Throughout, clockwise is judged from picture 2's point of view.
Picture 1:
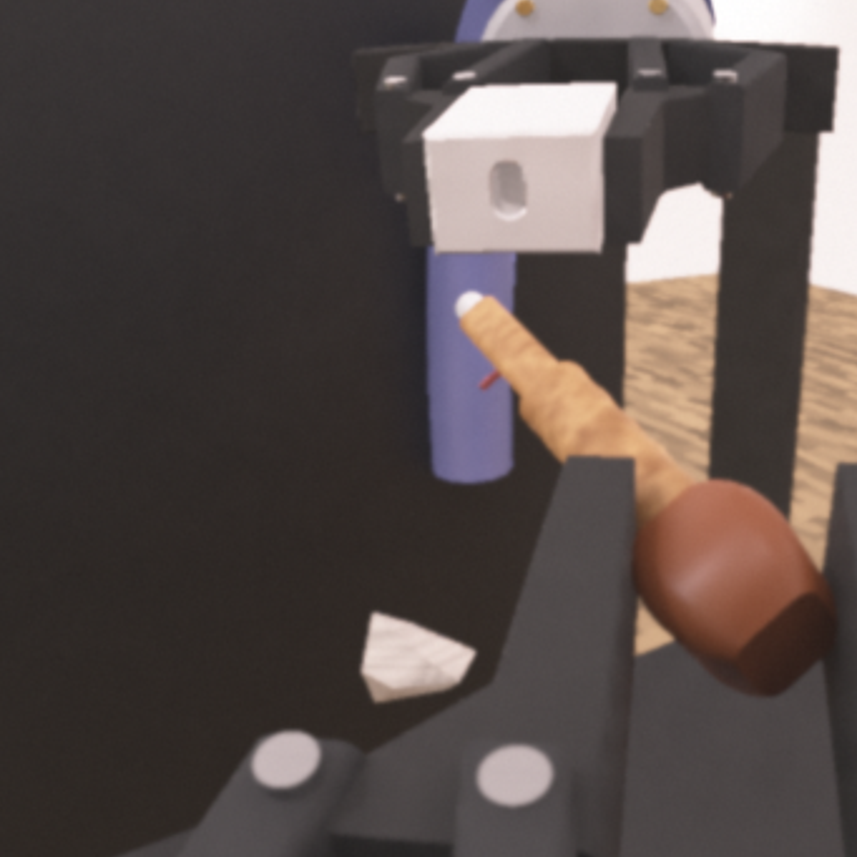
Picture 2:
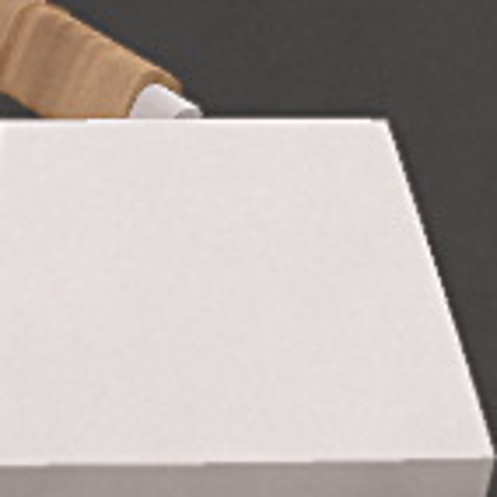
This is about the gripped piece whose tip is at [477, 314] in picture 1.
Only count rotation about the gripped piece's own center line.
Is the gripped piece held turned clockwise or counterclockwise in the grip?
clockwise
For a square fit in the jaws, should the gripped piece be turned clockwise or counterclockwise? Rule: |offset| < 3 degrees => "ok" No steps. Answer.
counterclockwise
